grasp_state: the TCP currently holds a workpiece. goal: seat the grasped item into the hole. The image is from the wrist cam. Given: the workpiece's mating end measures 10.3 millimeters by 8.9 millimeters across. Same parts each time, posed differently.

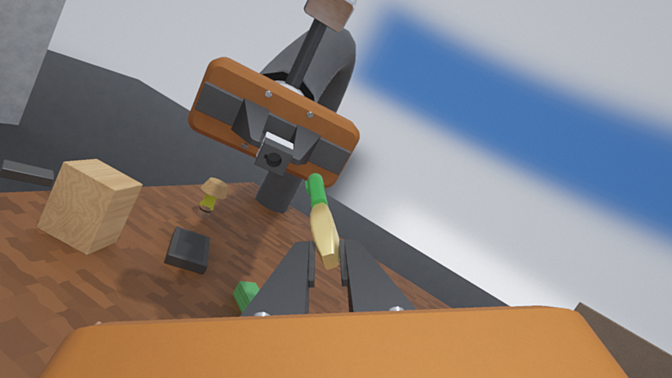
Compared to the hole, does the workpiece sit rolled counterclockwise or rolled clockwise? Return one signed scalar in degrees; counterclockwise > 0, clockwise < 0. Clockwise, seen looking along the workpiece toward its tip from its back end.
43
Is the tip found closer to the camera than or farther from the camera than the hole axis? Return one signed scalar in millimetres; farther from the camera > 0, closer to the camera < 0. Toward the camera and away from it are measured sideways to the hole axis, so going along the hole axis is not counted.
12.0
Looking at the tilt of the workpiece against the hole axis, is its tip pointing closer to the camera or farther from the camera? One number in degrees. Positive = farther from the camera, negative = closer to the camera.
0
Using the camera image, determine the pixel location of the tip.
[315, 180]
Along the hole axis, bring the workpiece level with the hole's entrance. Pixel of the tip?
[314, 177]

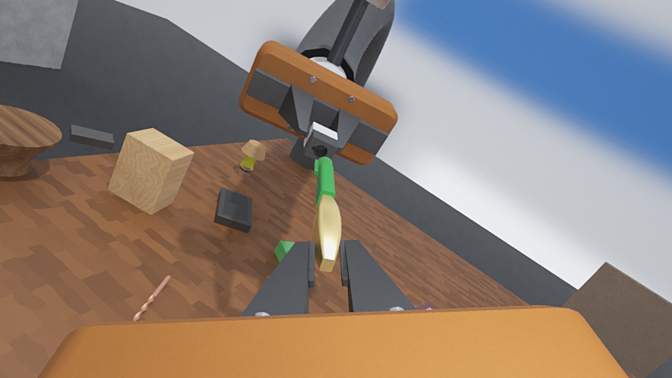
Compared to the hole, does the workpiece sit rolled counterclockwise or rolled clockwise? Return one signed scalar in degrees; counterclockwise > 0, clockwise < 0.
12
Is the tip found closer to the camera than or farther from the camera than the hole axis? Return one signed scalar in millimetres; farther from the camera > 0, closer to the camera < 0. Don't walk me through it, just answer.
-4.6
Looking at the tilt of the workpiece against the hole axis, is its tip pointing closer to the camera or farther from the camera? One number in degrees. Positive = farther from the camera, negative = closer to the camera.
0
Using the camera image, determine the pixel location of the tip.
[324, 163]
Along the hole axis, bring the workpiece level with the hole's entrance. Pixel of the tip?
[324, 144]

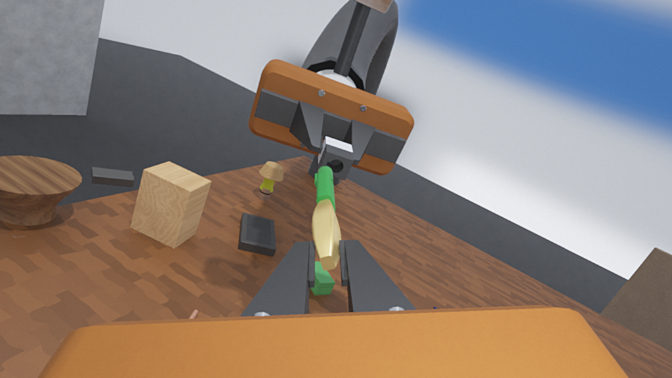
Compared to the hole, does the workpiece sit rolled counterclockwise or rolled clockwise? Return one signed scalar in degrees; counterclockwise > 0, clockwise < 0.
36
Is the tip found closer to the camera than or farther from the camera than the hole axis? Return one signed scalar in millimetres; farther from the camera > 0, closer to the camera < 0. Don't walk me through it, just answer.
-0.5
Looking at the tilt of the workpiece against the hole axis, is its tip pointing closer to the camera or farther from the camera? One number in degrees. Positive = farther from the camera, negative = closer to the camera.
3
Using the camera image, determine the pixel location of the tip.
[325, 172]
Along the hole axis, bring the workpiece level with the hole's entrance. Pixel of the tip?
[324, 166]

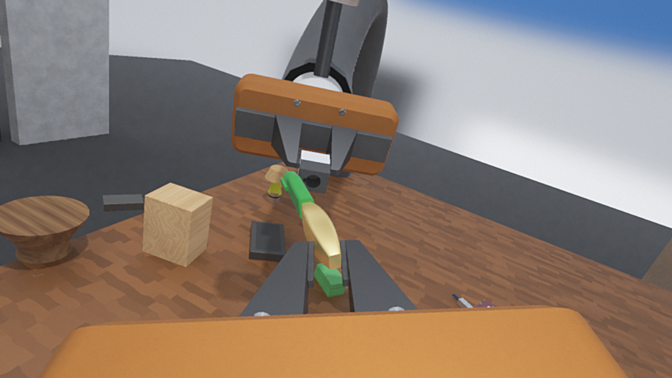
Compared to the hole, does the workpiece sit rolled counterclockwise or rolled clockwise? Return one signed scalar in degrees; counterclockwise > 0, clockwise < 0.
13
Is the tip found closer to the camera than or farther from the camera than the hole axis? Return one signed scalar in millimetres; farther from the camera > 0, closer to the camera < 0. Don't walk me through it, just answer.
-3.3
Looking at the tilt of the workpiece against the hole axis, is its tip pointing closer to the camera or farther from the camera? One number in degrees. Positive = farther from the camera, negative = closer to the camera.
8
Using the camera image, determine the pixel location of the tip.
[290, 177]
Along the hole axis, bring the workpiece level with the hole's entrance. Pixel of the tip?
[290, 174]
